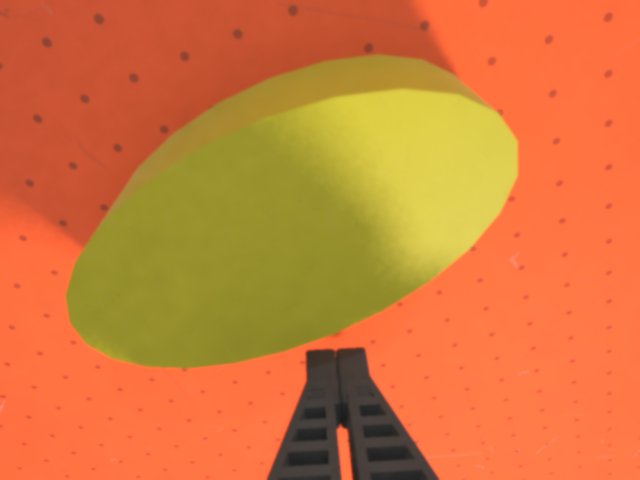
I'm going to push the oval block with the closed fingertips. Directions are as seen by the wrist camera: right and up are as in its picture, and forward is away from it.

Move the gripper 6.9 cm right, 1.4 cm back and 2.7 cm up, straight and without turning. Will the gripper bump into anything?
No.

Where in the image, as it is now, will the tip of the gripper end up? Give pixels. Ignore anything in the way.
(577, 279)
